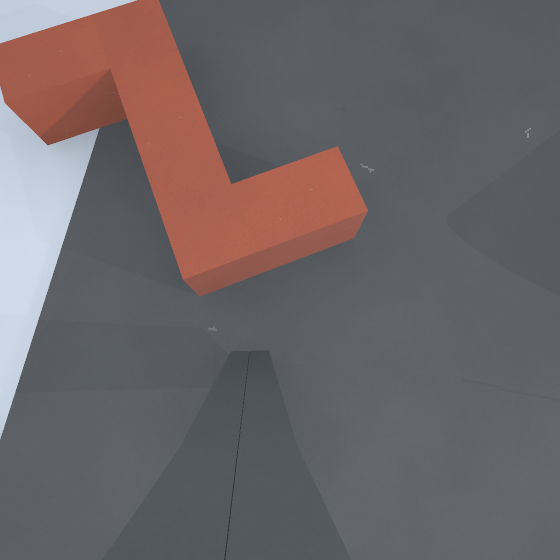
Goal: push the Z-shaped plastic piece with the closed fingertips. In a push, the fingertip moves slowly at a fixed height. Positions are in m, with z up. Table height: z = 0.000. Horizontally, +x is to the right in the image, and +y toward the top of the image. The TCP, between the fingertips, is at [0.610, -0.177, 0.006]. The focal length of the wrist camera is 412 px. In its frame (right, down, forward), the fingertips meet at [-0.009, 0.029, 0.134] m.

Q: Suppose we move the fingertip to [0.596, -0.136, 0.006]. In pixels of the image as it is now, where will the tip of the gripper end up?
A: [212, 248]

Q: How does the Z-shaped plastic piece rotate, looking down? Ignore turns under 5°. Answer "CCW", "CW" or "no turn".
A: no turn
